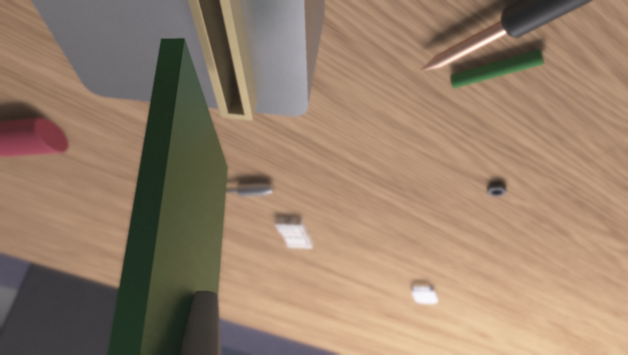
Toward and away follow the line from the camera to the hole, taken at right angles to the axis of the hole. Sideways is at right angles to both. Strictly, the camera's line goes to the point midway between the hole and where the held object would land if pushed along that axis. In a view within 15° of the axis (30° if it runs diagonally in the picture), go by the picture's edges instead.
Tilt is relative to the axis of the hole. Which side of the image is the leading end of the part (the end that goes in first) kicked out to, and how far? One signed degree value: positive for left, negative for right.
9°

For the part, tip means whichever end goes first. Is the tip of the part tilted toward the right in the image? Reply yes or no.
no
